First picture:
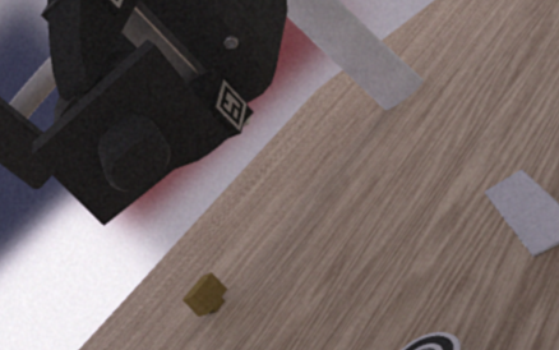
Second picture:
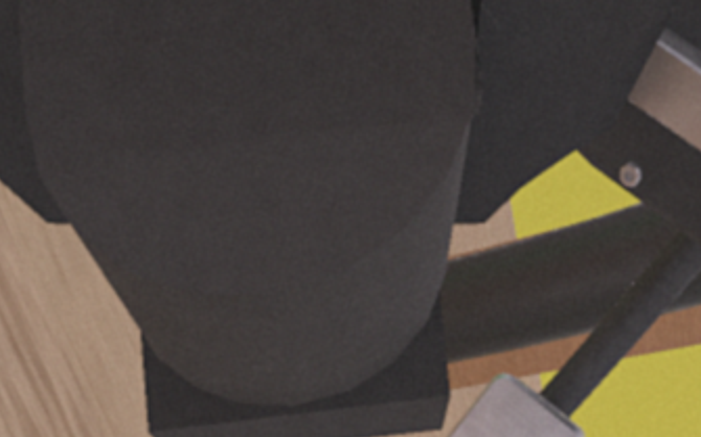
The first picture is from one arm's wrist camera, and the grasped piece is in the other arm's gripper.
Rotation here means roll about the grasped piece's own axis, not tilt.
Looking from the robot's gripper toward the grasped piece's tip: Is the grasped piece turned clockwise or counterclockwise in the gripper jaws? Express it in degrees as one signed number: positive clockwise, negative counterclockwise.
-5
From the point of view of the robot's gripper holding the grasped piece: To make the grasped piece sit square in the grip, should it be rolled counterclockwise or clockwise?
Clockwise
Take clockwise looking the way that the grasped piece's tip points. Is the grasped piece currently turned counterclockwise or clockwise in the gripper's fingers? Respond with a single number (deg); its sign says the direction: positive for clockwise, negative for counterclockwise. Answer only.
-5
